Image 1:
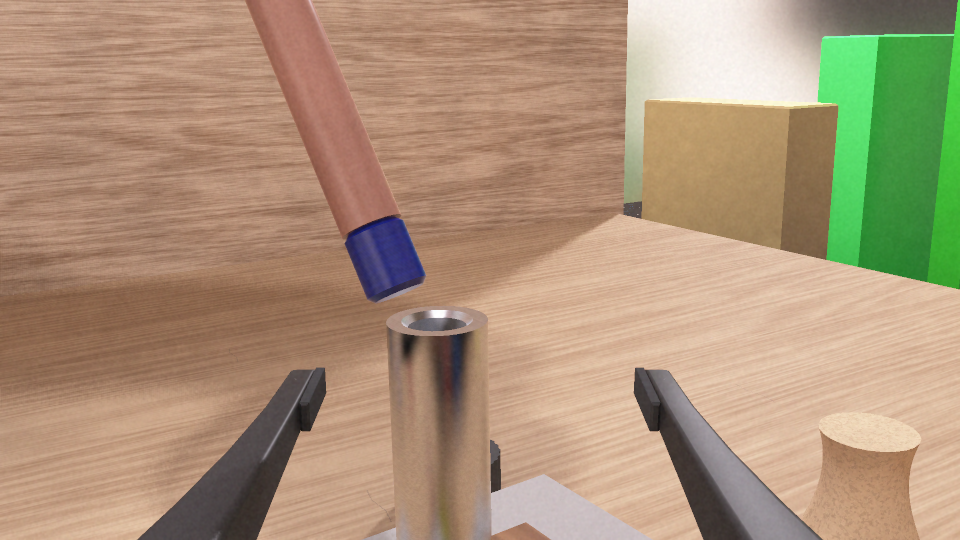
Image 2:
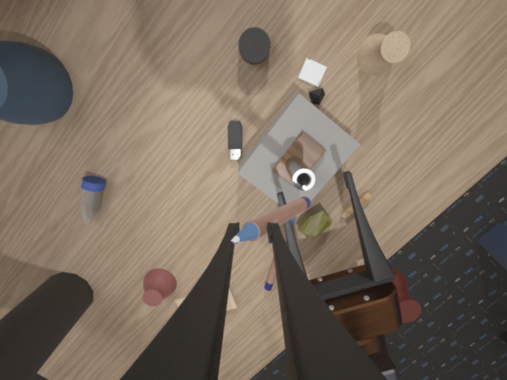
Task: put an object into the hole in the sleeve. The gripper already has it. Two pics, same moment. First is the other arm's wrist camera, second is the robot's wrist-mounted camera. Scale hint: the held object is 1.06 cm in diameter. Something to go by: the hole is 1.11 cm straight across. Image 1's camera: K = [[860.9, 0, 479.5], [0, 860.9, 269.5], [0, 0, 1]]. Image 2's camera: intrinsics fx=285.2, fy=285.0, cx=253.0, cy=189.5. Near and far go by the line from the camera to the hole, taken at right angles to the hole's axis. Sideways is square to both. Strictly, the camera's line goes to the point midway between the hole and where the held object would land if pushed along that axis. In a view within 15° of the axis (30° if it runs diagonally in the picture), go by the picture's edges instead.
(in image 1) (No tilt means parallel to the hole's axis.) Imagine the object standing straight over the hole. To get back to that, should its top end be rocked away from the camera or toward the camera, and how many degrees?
Toward the camera, 20 degrees.
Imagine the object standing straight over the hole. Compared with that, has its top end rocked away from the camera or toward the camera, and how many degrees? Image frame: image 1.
Away from the camera, 20 degrees.
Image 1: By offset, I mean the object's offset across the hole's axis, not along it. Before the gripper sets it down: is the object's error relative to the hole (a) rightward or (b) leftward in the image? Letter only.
b
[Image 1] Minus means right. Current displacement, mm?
6.5 mm
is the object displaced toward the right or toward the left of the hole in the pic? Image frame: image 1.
toward the left
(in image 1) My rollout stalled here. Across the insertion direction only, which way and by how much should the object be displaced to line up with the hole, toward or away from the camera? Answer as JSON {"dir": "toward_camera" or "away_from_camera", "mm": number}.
{"dir": "away_from_camera", "mm": 15.7}
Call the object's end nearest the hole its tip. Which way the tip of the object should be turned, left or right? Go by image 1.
It should be turned to the left.
